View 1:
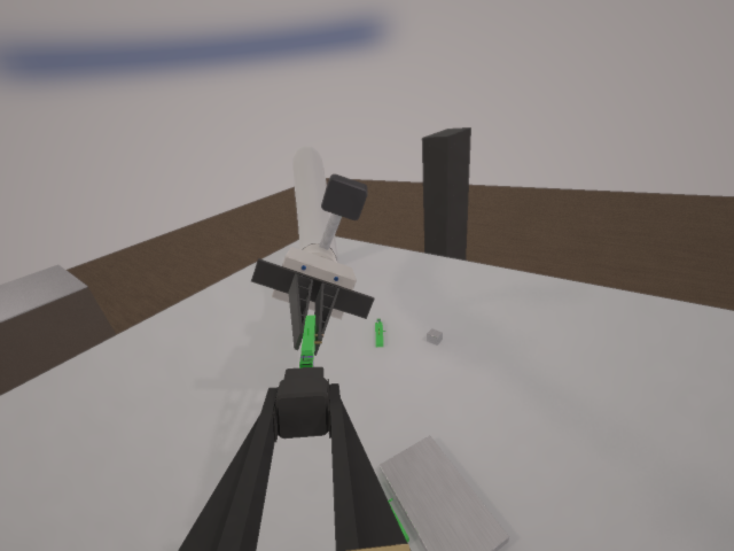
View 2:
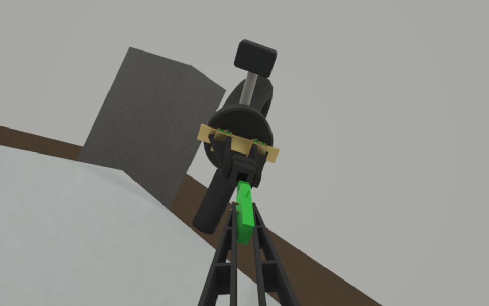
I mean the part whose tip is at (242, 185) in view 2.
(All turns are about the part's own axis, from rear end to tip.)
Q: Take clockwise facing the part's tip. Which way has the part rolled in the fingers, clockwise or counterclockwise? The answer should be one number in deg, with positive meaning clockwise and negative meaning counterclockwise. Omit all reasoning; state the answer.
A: -21.0
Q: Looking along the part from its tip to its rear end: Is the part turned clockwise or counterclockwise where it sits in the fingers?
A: counterclockwise
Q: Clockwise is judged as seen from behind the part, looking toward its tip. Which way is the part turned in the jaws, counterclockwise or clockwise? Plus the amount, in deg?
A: clockwise, 21.0 degrees
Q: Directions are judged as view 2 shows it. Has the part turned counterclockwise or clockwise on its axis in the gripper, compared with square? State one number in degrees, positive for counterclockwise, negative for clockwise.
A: -21.0
